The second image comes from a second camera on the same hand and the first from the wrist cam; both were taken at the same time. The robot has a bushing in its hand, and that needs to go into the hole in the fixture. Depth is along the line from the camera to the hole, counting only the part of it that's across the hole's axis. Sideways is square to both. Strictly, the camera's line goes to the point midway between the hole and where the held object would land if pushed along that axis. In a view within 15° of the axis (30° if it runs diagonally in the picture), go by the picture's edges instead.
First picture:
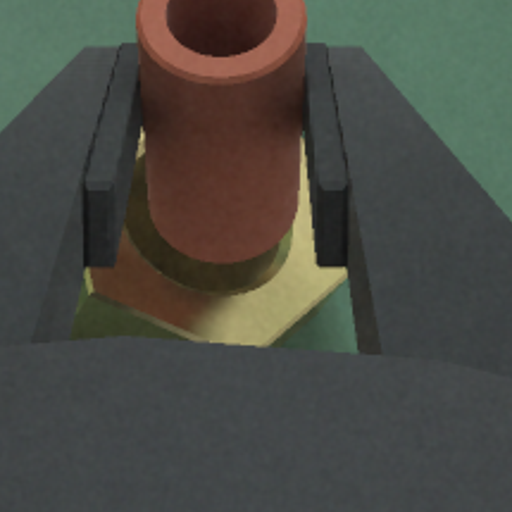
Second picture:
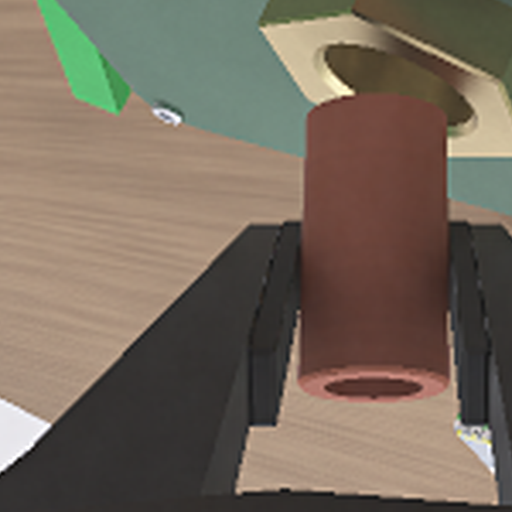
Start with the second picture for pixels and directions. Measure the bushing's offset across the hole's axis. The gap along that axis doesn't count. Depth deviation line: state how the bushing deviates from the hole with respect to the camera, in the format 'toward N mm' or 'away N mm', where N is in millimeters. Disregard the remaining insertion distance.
toward 1.0 mm
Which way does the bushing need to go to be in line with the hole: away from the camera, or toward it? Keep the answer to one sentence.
It needs to go away from the camera.
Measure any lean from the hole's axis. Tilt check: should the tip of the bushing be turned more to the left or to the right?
right
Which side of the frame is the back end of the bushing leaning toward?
Right
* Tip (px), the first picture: (223, 196)
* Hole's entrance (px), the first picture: (205, 209)
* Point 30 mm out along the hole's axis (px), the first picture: (330, 29)
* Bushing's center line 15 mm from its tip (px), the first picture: (222, 102)
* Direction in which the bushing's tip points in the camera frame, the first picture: [-0.02, 0.72, 0.69]
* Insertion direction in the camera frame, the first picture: [-0.40, 0.67, 0.63]
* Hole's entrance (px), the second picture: (394, 92)
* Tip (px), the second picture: (376, 120)
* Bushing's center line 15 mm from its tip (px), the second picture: (375, 261)
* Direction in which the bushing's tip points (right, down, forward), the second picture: [-0.01, -0.90, 0.43]
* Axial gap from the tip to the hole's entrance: 4.1 mm
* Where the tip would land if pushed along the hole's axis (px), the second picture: (391, 87)
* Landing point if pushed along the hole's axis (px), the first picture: (208, 218)
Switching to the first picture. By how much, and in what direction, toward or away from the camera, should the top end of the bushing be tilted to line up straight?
11° away from the camera
